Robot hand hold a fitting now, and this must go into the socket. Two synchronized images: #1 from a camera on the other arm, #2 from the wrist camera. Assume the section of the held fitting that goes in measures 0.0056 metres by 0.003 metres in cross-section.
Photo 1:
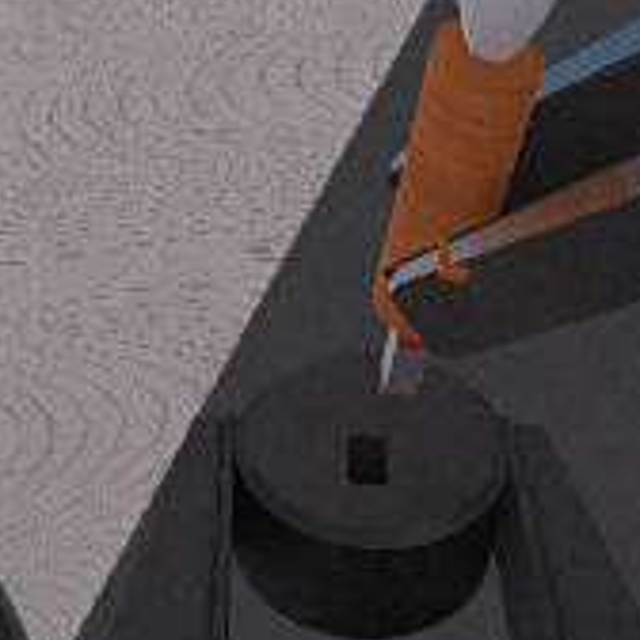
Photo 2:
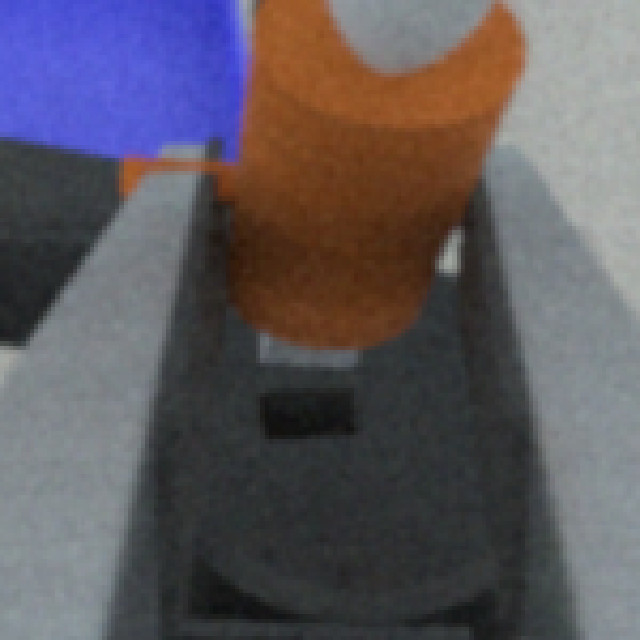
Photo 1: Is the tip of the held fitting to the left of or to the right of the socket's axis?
Right
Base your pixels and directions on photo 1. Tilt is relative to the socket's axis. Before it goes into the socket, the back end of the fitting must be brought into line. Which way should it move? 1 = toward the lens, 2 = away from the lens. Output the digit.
1
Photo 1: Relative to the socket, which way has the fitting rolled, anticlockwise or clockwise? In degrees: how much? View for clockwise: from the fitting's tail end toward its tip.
3° clockwise
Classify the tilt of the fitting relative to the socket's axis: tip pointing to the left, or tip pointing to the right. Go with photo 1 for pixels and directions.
Left
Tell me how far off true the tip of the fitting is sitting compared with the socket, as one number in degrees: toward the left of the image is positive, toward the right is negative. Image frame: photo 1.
8°
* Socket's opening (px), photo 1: [368, 459]
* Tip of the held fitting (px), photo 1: [398, 377]
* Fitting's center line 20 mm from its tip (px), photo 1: [449, 197]
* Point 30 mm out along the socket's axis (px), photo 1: [391, 219]
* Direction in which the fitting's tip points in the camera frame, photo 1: [-0.20, 0.83, 0.52]
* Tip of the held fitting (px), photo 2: [308, 343]
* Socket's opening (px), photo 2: [309, 411]
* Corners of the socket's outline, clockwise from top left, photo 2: [259, 389], [356, 384], [360, 433], [261, 438]
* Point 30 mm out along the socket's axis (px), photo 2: [304, 123]
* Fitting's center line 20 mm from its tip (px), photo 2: [351, 185]
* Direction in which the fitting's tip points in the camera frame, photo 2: [-0.13, 0.45, 0.88]
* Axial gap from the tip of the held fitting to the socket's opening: 11.3 mm
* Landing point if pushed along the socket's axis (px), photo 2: [310, 438]
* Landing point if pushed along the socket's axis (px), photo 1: [389, 460]
